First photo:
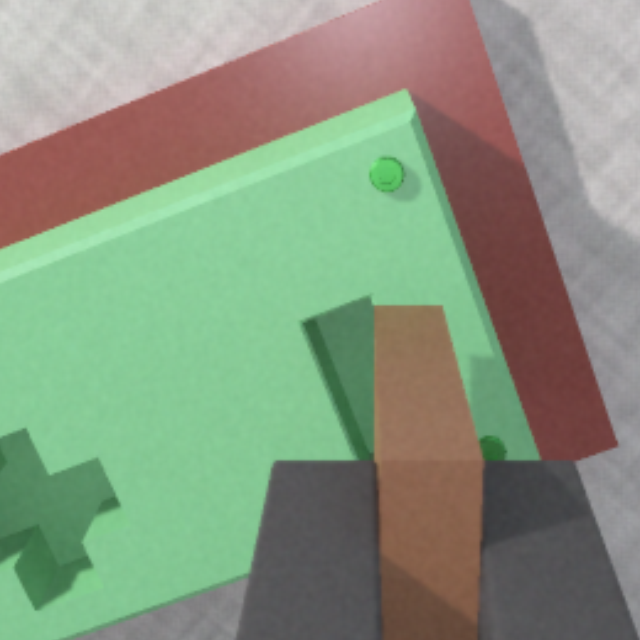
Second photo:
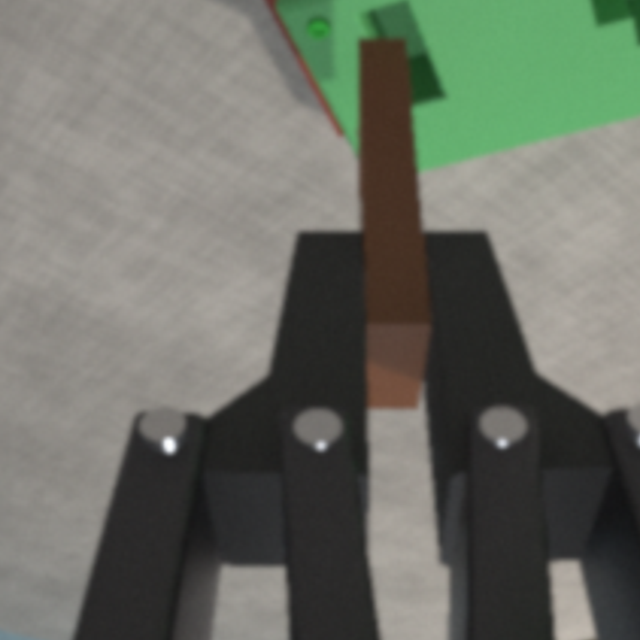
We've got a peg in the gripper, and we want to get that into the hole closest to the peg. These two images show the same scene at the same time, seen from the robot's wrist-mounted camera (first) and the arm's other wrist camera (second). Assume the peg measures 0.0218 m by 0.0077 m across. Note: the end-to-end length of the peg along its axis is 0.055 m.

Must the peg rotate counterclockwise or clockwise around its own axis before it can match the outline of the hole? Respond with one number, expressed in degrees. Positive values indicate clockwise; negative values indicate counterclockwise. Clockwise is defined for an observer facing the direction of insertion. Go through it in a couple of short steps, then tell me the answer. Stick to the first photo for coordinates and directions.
Across its tip, its midline runs from [374, 398] to [440, 398]
Matched to the hole, that would run from [376, 409] to [438, 386]
So it's rolled about 21° clockwise
Answer: -21

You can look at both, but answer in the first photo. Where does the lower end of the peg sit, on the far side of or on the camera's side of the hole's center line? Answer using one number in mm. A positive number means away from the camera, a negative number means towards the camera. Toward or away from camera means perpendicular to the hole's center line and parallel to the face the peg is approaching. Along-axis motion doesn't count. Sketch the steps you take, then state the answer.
The first photo: tip at [407, 398], hole at [370, 397]
The second photo: tip at [380, 88], hole at [403, 57]
Let g be the gap along the axis, d the offset away from the first photo's camera, and s the offset to the right in the first photo
s ≈ 4.3 mm
In the first photo it looks 0.3 mm out along the axis: 0.29 g + 0.96 d - 0.04 s = 0.3
In the second photo it looks 4.8 mm out along the axis: 0.62 g - 0.78 d - 0.02 s = 4.8
Solving: g = 6.2 mm, d = -1.4 mm
Answer: -1.4
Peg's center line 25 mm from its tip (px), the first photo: [415, 468]
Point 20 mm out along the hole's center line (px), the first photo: [372, 451]
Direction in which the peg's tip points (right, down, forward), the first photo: [0.01, -0.33, 0.94]
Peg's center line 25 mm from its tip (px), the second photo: [386, 198]
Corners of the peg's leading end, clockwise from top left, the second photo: [358, 37], [405, 37], [399, 134], [357, 134]
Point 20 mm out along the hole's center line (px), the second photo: [409, 136]
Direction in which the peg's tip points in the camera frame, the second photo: [-0.01, -0.78, 0.63]
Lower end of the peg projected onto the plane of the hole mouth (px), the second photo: [379, 65]
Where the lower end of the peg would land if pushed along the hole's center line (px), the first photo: [405, 383]
